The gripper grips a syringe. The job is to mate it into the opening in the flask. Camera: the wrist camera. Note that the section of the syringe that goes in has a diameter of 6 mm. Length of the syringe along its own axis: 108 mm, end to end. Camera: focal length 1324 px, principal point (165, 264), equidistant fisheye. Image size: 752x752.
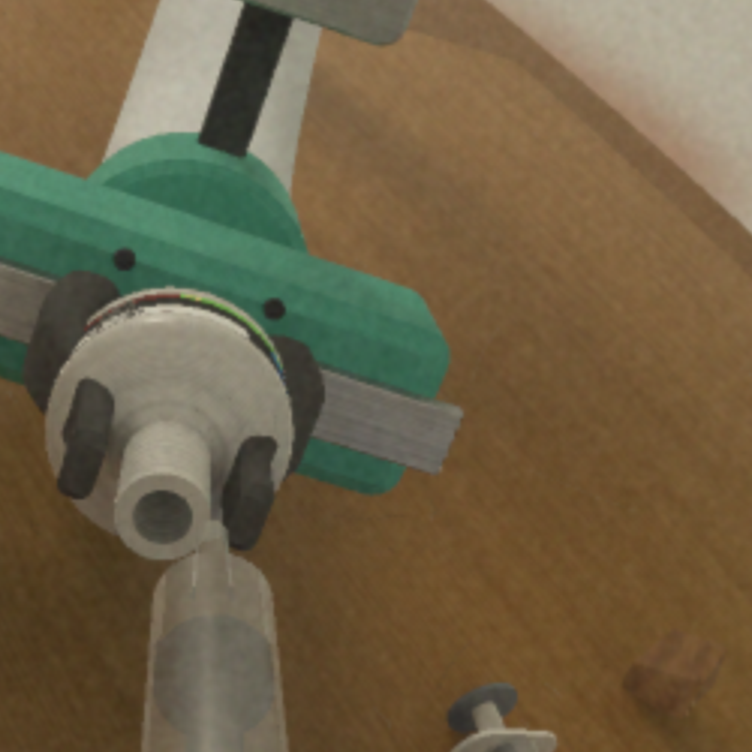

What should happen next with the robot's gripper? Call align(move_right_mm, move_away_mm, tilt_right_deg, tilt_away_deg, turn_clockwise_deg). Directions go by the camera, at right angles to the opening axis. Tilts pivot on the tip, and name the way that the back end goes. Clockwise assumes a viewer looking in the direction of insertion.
align(-7.8, 0.7, 0, 1, 0)
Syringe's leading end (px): (211, 533)
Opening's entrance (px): (162, 517)
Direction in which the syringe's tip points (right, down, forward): [0.03, -0.23, 0.97]
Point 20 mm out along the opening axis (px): (158, 576)
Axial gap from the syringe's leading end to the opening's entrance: 6.7 mm
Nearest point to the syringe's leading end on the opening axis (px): (161, 536)
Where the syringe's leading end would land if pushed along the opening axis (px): (211, 515)
